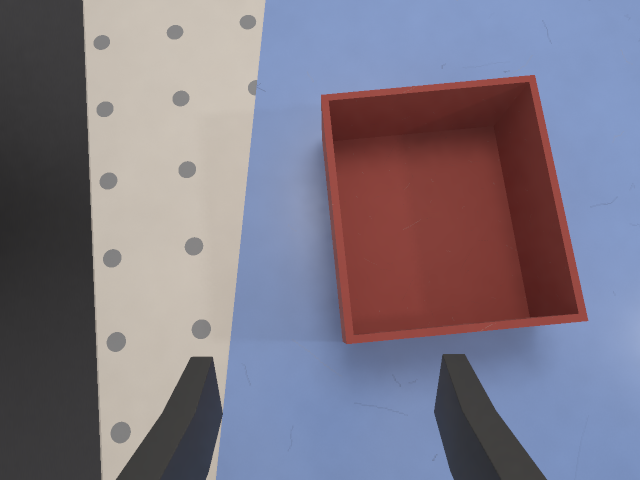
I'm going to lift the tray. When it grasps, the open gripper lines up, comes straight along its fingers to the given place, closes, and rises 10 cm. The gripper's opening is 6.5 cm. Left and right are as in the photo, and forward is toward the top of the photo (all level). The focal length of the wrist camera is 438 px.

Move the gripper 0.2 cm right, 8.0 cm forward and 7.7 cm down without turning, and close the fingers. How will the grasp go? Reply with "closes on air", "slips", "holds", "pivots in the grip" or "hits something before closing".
closes on air

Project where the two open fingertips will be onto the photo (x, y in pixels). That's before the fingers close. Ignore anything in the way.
[266, 202] and [395, 200]
